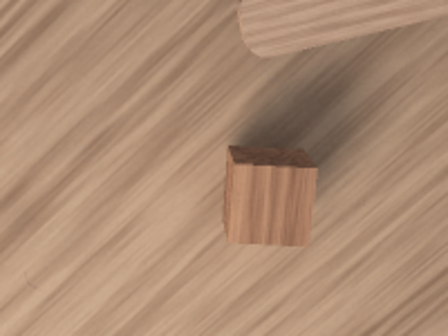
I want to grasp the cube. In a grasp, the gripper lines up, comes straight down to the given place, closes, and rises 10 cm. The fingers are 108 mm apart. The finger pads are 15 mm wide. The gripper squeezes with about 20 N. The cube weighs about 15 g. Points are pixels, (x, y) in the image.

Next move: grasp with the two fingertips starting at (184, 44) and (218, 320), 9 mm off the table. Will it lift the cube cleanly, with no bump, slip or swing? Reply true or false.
false
